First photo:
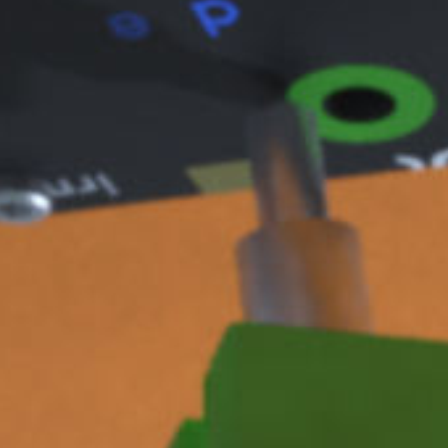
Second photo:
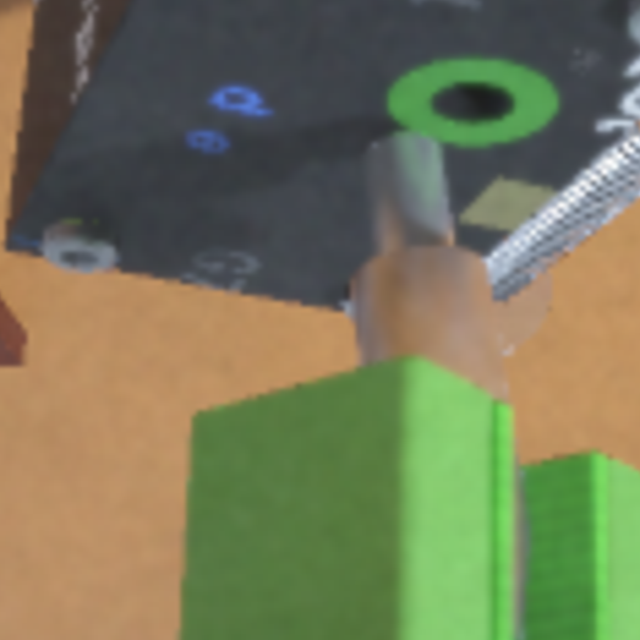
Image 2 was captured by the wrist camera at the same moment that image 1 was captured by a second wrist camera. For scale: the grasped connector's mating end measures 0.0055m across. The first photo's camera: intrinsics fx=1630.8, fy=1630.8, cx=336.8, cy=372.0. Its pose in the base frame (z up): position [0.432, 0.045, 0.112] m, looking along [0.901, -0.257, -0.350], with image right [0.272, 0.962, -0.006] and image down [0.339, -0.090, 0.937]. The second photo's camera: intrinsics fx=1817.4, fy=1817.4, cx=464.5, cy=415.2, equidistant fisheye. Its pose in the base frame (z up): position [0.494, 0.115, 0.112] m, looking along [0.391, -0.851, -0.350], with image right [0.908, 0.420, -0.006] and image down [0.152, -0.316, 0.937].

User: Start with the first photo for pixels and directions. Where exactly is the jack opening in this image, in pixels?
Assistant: [359, 104]

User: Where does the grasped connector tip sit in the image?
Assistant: [279, 110]

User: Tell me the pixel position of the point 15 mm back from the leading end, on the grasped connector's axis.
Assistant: [304, 293]

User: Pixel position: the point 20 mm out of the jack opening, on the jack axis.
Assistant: [358, 343]

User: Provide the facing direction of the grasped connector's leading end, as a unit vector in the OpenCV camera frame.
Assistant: [-0.13, -0.95, 0.29]

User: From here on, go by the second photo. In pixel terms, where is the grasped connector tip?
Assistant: [400, 145]

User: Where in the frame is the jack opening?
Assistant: [472, 102]

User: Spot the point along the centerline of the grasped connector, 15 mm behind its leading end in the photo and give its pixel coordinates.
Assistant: [426, 332]

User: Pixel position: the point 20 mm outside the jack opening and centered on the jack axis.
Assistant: [471, 369]

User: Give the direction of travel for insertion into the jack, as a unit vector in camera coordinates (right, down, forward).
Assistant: [0.01, -0.94, 0.35]

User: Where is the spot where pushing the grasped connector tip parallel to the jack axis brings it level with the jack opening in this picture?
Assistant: [400, 128]

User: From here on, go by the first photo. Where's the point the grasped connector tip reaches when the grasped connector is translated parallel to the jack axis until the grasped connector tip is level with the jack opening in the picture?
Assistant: [279, 94]

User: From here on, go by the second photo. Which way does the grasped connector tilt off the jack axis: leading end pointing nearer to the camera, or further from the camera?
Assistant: Further

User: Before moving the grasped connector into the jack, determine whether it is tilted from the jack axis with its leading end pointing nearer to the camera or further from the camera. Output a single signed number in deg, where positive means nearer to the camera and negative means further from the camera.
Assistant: -4

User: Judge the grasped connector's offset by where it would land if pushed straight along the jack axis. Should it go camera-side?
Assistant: Yes.

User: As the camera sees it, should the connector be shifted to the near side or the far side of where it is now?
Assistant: the near side

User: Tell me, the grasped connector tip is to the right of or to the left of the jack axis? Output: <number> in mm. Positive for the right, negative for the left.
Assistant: -5

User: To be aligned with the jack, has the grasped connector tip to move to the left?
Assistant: No

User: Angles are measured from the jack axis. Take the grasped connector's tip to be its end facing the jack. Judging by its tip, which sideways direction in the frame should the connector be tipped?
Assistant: Right

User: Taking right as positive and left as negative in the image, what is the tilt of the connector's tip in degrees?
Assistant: -8°

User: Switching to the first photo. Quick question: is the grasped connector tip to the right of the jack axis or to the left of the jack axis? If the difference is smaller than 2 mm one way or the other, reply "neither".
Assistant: Left

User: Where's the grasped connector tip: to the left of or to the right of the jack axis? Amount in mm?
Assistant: Left, 6 mm

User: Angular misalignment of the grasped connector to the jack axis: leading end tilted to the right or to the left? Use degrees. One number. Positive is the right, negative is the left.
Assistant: -8
